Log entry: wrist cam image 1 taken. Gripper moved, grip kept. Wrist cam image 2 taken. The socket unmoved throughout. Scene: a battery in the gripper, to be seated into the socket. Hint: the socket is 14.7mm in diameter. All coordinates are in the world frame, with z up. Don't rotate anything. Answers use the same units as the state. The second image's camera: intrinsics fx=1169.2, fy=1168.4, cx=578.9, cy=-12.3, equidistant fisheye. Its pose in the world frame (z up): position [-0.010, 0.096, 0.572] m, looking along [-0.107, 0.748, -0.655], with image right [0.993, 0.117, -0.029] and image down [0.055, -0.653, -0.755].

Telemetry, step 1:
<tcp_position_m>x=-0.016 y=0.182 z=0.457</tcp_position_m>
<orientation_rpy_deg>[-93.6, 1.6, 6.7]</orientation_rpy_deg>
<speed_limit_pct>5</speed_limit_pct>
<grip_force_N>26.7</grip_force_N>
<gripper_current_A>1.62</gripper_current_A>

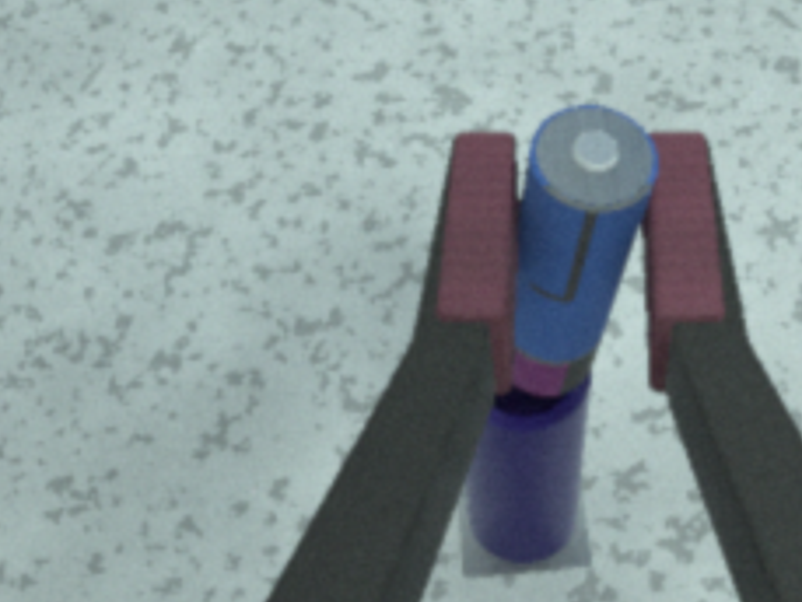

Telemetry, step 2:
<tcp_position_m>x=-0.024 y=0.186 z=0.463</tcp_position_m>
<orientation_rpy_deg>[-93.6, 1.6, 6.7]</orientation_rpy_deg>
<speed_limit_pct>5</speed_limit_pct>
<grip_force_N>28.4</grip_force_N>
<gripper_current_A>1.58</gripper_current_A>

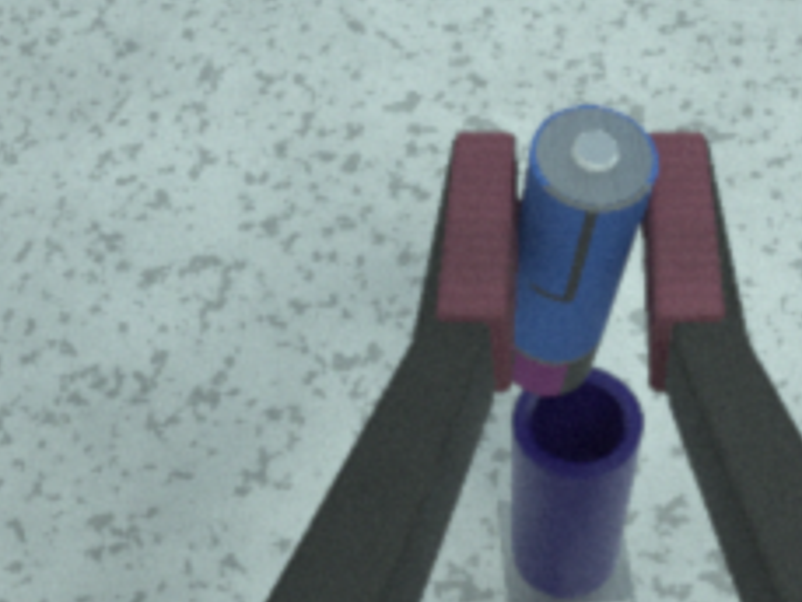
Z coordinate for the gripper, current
0.463
